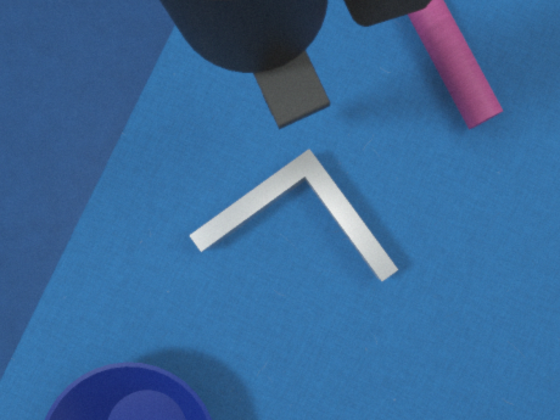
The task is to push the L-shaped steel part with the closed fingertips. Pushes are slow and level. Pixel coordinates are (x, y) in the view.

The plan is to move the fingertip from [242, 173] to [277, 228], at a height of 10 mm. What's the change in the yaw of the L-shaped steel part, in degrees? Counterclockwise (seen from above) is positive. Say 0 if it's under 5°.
19
